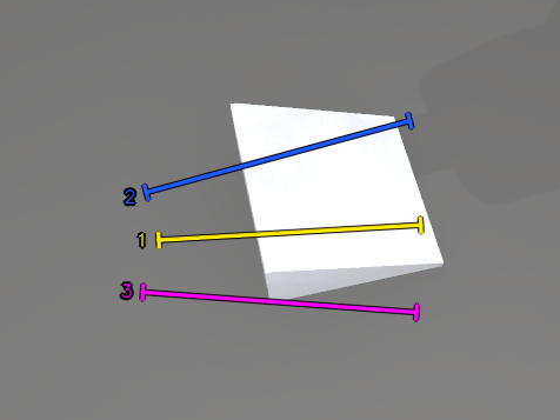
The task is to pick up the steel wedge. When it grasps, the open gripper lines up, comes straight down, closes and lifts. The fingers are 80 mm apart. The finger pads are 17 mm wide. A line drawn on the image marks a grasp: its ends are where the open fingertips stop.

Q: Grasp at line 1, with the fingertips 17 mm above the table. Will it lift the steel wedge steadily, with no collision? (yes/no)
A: no
